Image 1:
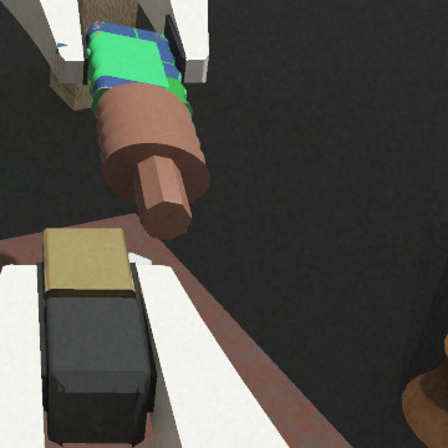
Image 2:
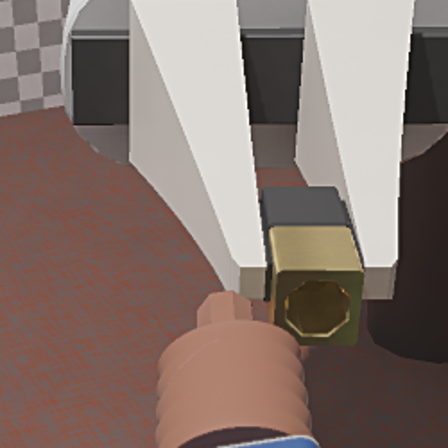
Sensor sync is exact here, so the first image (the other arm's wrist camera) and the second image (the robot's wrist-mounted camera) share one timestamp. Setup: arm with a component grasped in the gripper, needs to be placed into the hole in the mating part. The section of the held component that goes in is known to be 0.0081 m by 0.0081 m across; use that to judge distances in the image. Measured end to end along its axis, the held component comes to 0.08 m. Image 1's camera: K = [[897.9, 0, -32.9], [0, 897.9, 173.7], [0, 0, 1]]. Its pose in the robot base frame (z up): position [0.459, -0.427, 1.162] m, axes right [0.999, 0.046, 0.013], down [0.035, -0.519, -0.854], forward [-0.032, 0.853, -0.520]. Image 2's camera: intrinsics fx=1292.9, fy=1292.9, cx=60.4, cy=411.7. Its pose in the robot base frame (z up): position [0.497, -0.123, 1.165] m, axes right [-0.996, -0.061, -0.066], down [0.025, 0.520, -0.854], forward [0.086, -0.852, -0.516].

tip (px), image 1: (166, 220)
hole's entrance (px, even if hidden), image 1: (81, 261)
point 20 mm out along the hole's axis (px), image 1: (75, 197)
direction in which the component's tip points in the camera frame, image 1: [-0.07, 0.52, -0.85]
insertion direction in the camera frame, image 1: [-0.05, 0.51, -0.86]
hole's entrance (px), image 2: (317, 308)
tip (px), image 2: (225, 314)
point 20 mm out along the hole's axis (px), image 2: (332, 373)
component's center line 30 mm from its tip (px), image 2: (232, 419)
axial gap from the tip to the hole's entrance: 7.8 mm
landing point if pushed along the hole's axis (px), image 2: (223, 291)
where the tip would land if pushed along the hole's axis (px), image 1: (173, 247)

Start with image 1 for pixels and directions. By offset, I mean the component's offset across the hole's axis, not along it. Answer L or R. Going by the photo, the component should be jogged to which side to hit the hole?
L

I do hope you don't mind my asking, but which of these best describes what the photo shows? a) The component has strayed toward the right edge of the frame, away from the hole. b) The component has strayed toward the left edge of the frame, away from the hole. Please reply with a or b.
a

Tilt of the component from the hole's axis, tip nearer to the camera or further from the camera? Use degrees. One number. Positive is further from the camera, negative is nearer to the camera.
0

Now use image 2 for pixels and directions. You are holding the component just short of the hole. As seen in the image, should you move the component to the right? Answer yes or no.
Yes

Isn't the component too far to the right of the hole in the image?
No
